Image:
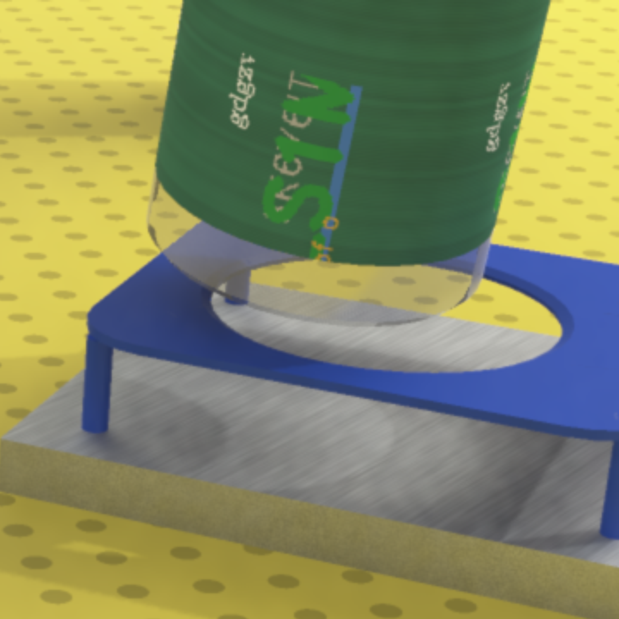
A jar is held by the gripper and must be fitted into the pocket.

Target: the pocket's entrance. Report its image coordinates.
(385, 305)

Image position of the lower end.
(311, 252)

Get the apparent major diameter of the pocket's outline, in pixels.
352 px

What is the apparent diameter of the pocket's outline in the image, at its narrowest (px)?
113 px

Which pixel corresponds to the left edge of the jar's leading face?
(156, 224)

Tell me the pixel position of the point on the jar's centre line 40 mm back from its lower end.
(353, 50)

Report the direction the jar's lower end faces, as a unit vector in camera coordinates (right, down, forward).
[-0.12, 0.85, 0.52]

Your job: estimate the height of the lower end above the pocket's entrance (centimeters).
0.9 cm

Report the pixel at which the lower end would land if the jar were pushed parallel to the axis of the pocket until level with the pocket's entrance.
(307, 298)

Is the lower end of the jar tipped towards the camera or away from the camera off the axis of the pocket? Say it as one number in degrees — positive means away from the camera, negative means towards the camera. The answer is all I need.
6

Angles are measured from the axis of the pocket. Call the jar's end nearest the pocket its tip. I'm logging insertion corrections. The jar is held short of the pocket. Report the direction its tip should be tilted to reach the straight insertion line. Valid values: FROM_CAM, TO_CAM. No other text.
TO_CAM

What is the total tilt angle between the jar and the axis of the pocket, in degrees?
9°
